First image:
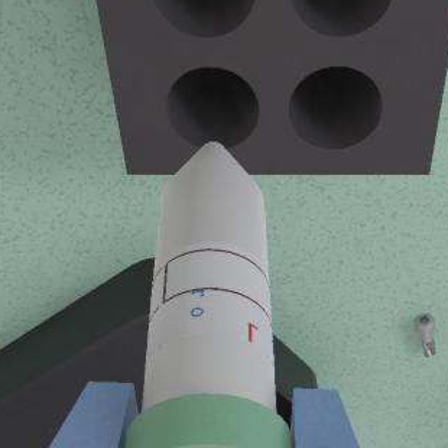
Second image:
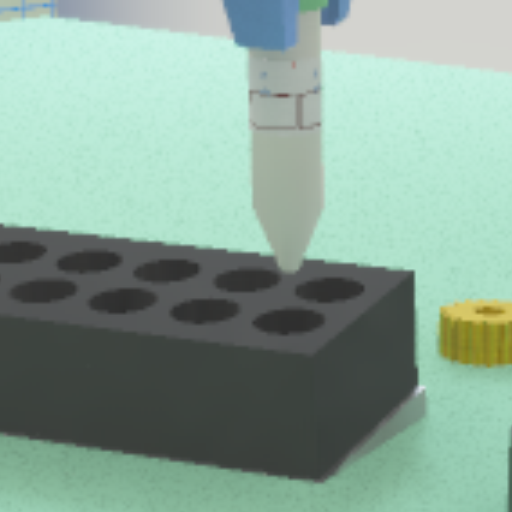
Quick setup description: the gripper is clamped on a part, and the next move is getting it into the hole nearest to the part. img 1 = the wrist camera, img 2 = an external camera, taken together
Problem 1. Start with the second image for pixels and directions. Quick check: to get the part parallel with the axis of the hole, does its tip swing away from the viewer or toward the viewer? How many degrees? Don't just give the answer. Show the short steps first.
If it were straight, the part would be seen about 71° from end-on
It's seen about 73° from end-on
Its tail end leans 73 - 71 = 2° away from the viewer, so its tip points toward the viewer
Answer: 2° away
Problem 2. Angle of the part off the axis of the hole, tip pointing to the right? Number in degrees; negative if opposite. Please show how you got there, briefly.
Tip at [290, 269]
50 mm back along its center line: [285, 99]
If it were straight, that would be at [280, 102]
The difference has a component of 5.5 px to the right
At about 3.5 px/mm, that's 5.5 / 3.5 = 1.6 mm
Its tail end leans asin(1.6 / 50) = 2° that way, so its tip points to the left
Answer: -2
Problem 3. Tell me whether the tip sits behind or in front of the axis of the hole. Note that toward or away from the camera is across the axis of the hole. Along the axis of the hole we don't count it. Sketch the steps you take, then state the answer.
The second image: tip at [290, 269], hole at [289, 321]
The first image: tip at [213, 152], hole at [212, 110]
Let g be the gap along the axis, d the offset away from the second image's camera, and s the offset to the right in the second image
s ≈ 1.1 mm
In the second image it looks 15.1 mm out along the axis: 0.94 g + 0.35 d = 15.1
In the first image it looks 1.2 mm across the axis (right is positive): 0.8 d + 0.6 s = 1.2
Solving: g = 15.8 mm, d = 0.7 mm
Answer: Behind
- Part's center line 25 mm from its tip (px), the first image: [212, 225]
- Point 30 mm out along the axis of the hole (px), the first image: [203, 188]
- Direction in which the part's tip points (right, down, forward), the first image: [-0.04, -0.74, 0.67]
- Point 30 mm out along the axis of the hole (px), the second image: [283, 224]
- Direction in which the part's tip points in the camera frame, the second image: [0.01, 0.90, 0.44]
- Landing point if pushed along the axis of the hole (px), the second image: [292, 320]
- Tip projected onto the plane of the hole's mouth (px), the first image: [217, 112]
